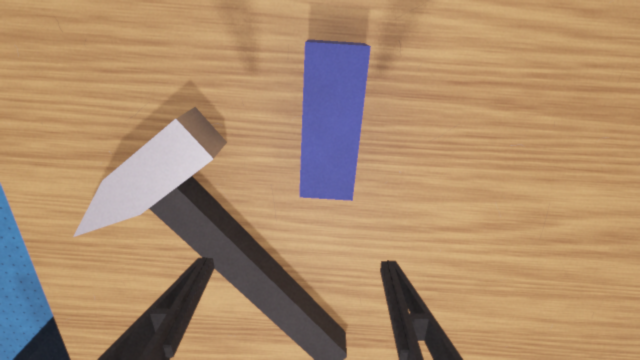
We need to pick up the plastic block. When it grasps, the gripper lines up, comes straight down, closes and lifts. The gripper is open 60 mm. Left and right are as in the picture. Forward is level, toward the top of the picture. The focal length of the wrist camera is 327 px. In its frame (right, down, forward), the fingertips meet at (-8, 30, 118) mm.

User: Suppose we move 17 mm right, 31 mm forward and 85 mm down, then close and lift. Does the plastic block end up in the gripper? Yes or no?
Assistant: Yes

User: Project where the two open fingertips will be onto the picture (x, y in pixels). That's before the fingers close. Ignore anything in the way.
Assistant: (285, 118) and (393, 119)

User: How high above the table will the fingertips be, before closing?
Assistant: 11 mm
